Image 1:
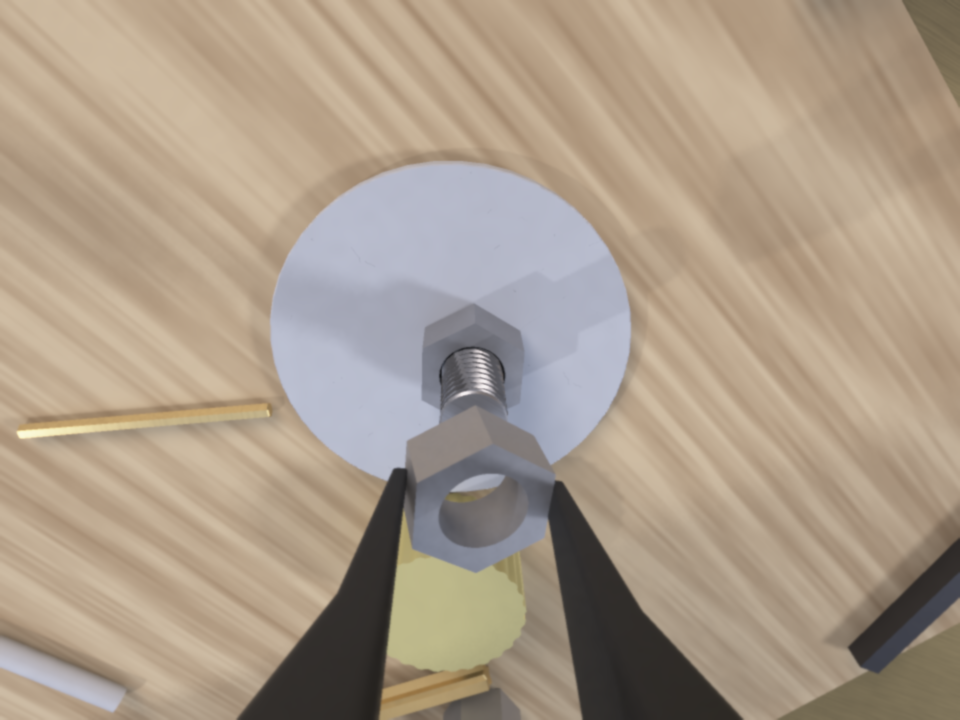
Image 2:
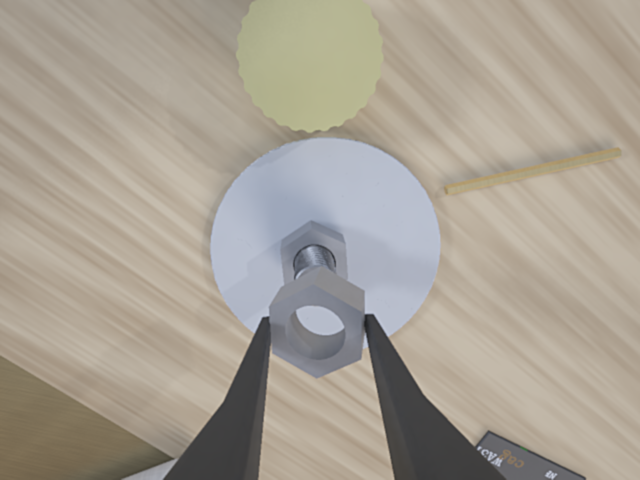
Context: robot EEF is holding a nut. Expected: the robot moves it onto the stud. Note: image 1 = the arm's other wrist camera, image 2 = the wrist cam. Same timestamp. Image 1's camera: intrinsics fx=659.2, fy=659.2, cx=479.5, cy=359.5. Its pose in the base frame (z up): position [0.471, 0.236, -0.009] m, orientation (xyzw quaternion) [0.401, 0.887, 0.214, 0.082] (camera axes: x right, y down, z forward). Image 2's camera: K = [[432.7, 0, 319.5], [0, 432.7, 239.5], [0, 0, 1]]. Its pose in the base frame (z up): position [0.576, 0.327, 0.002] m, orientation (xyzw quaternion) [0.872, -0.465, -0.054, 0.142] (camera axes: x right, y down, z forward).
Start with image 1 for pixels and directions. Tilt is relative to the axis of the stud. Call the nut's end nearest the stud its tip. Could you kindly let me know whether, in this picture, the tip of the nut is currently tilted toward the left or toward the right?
The tip is tilted toward the left.
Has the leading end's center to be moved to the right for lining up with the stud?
yes
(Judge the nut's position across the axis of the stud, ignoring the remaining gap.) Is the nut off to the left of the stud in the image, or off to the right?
It's off to the left.
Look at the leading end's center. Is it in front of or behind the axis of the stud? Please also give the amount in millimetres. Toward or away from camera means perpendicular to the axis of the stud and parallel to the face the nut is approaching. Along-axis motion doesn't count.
0.3 mm in front
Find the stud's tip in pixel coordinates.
(473, 421)
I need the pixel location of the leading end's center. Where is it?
(468, 468)
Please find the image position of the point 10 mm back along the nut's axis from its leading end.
(479, 499)
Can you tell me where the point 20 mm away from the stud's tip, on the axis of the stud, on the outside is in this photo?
(475, 474)
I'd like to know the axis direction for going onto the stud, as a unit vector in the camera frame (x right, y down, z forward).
[-0.03, -0.45, 0.89]
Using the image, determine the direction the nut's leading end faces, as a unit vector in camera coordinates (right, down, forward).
[-0.23, -0.44, 0.87]
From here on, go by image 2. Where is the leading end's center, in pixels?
(323, 310)
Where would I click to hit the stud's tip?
(316, 286)
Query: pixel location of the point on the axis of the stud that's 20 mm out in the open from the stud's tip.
(318, 313)
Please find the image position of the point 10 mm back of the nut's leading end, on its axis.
(317, 326)
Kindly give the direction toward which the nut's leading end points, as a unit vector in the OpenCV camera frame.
[0.17, -0.31, 0.94]
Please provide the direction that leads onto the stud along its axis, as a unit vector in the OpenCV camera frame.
[-0.04, -0.30, 0.95]
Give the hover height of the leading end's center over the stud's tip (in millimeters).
18.1
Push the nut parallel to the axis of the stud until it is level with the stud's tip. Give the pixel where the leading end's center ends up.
(320, 286)
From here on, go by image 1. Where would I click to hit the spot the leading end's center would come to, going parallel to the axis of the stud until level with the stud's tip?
(467, 420)
